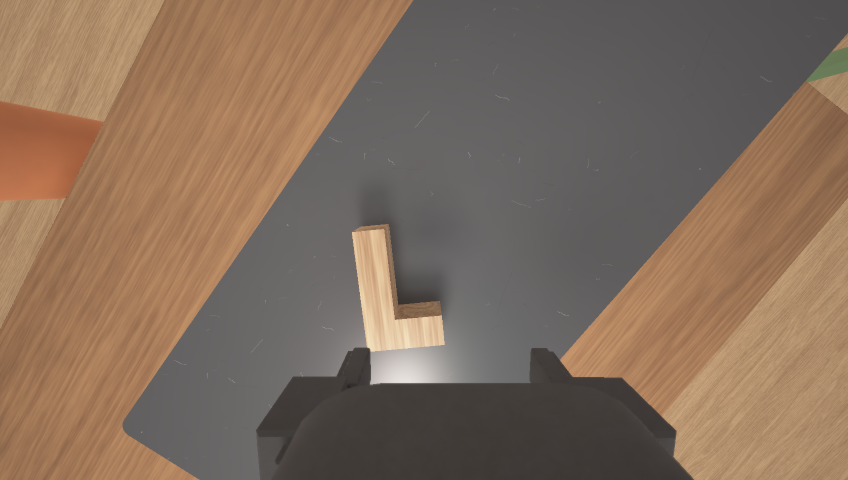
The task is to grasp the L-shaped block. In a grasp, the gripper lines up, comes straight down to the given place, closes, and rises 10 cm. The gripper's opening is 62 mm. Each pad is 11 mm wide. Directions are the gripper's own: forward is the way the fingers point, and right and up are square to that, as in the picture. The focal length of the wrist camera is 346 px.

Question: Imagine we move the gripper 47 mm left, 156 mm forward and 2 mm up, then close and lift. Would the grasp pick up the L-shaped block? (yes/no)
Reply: yes
